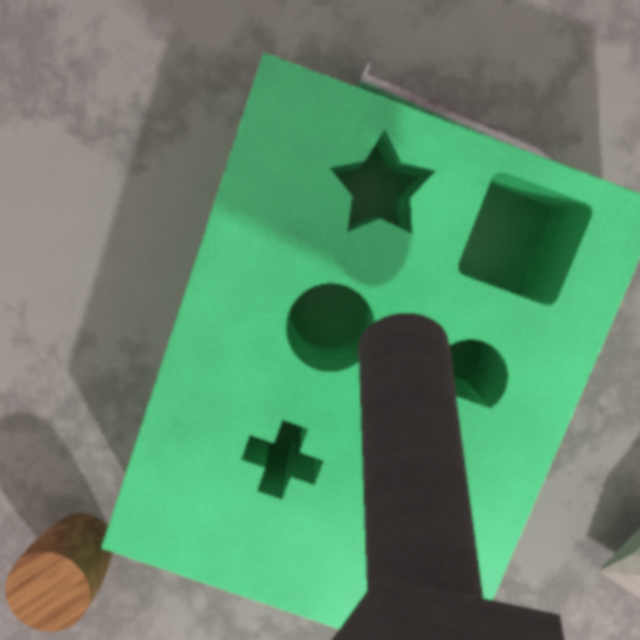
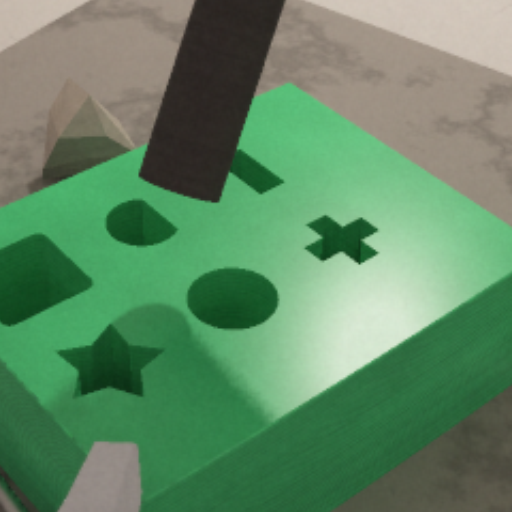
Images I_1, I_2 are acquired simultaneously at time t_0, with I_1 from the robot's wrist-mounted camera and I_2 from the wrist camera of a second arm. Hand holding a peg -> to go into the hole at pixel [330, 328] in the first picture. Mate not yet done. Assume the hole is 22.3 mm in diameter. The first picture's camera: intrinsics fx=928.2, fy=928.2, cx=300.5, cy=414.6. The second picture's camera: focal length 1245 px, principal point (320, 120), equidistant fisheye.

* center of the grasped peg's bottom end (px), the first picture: (403, 347)
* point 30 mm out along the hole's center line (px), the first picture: (332, 344)
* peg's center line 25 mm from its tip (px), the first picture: (410, 430)
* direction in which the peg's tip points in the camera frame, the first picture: [0.02, -0.73, 0.69]
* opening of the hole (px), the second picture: (232, 298)
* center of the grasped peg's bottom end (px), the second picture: (178, 188)
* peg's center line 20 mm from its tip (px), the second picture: (205, 106)
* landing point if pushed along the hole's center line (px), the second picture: (180, 272)
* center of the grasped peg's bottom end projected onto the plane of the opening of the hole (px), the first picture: (393, 332)

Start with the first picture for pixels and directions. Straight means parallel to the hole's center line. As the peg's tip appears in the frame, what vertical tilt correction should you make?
Tip tilted down

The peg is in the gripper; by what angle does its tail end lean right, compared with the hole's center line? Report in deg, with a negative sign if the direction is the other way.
-0.3

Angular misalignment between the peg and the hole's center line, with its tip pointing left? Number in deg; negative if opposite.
-0.3

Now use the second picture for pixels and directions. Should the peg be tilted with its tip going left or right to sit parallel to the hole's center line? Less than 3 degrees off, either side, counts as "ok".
right
